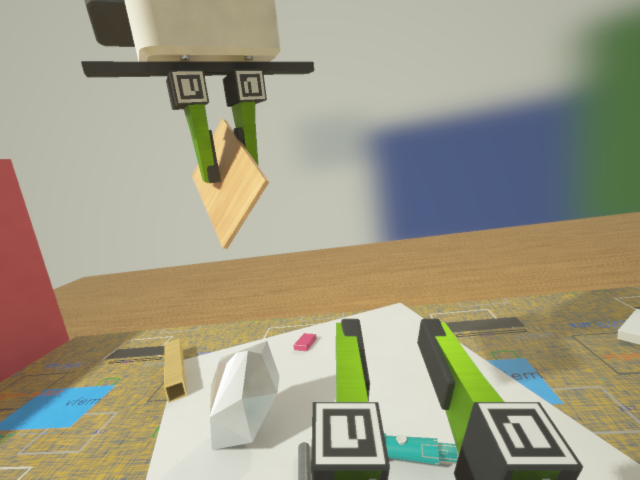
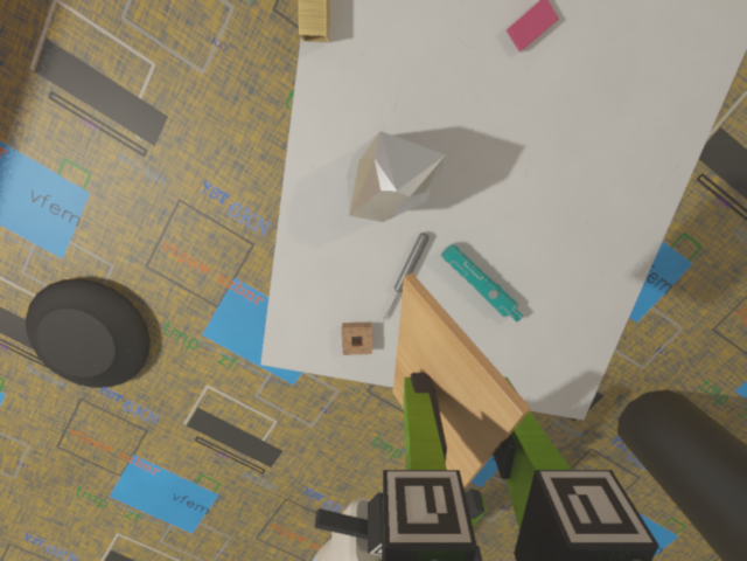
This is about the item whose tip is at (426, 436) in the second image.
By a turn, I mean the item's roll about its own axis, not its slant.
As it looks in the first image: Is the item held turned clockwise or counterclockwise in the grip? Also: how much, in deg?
Clockwise, 31.4°

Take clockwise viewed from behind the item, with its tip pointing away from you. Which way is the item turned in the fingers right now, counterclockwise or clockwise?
Counterclockwise

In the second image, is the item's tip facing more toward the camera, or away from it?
Away

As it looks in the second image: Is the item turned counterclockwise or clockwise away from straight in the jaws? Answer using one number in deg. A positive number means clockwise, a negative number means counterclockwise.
-31.4
